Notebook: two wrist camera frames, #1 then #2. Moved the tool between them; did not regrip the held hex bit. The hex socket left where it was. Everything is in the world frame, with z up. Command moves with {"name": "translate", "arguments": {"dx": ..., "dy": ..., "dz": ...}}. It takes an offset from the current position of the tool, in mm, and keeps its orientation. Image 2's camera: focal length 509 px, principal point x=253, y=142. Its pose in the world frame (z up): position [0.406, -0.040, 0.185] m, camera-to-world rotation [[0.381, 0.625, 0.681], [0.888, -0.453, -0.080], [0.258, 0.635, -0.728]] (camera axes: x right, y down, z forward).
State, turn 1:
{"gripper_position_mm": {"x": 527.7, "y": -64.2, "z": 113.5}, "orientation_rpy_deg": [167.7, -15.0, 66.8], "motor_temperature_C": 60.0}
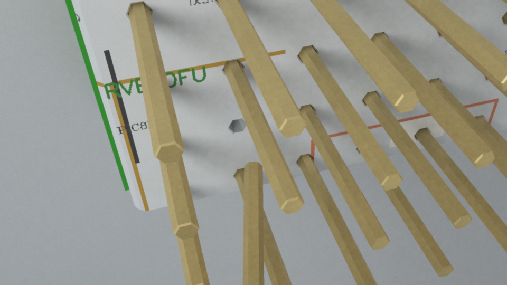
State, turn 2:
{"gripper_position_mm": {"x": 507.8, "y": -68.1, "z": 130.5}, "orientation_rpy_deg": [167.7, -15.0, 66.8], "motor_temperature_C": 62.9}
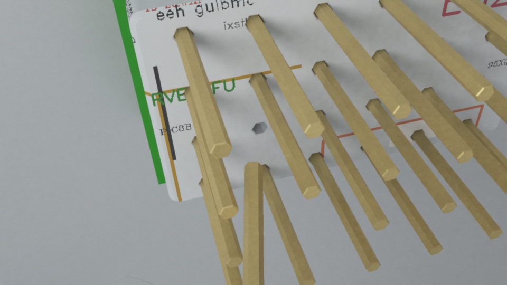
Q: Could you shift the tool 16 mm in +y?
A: {"name": "translate", "arguments": {"dx": 0.0, "dy": 16.0, "dz": 0.0}}
